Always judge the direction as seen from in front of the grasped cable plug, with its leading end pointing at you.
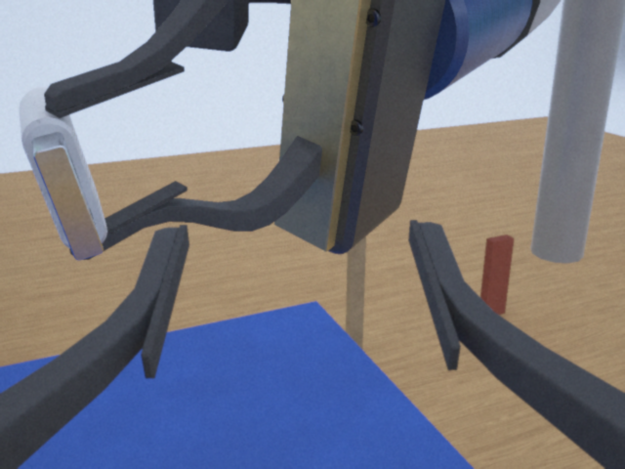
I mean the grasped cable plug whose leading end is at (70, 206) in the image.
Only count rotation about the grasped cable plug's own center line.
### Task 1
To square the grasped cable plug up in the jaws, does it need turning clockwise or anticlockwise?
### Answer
clockwise
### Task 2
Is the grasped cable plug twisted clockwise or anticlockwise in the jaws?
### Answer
anticlockwise
